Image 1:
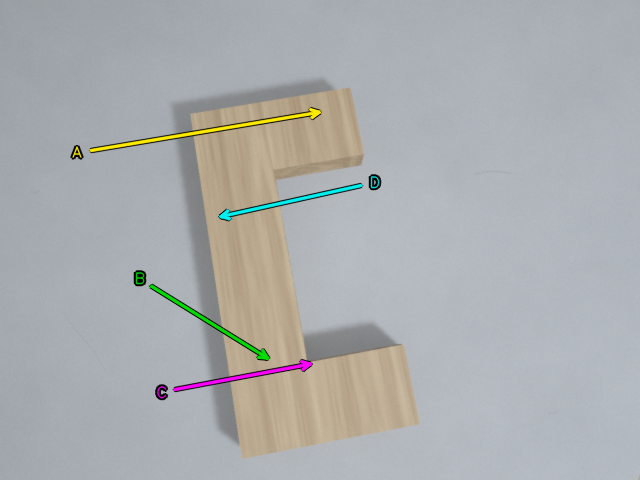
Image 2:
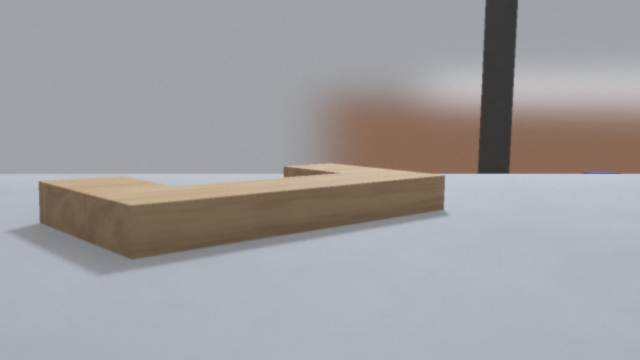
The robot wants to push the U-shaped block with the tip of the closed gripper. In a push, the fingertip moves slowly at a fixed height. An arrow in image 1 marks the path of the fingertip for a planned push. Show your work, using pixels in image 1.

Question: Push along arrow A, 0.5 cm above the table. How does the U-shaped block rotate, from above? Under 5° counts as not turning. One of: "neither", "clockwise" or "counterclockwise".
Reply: Center of mass: (283, 266)
Path: (91, 150) to (319, 112)
Looking along the push, its line passes 6.3 cm left of the center of mass.
Pushing on the left turns it clockwise.
Answer: clockwise
